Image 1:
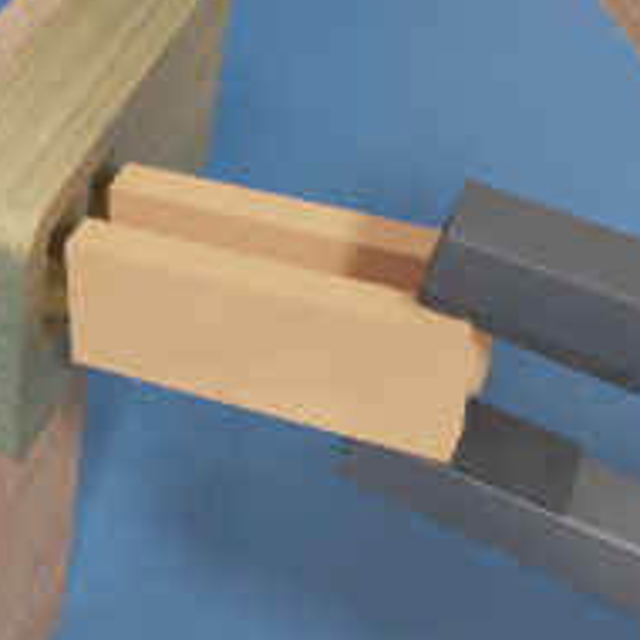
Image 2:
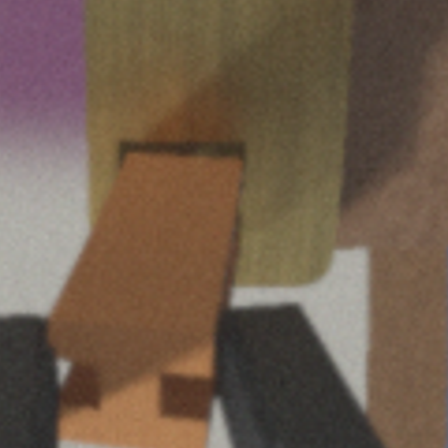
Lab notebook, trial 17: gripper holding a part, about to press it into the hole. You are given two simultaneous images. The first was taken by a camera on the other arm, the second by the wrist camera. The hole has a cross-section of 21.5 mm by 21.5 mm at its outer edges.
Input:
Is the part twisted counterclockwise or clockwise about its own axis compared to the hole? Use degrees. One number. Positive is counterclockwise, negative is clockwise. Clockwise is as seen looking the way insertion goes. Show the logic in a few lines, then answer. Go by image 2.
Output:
Across its tip, its midline runs from [128, 204] to [240, 212]
Matched to the hole, that would run from [128, 204] to [240, 212]
So it's rolled about 0°
Final answer: 0
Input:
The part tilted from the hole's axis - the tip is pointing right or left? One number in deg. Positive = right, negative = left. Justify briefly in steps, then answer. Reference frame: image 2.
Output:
Tip at [184, 208]
30 mm back along its center line: [155, 306]
If it were straight, that would be at [185, 301]
The difference has a component of 29.9 px left
At about 7.39 px/mm, that's 29.9 / 7.39 = 4.0 mm
Its rear end leans asin(4.0 / 30) = 8° that way, so its tip points right
Final answer: 8
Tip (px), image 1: [100, 261]
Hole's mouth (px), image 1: [77, 250]
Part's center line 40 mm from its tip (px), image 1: [403, 335]
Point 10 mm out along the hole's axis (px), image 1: [149, 274]
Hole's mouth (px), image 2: [181, 200]
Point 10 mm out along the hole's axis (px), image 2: [181, 226]
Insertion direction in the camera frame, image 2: [0.11, -0.28, 0.95]
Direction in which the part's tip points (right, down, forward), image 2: [0.24, -0.30, 0.92]
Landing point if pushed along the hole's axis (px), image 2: [184, 200]
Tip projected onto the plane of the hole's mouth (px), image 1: [77, 253]
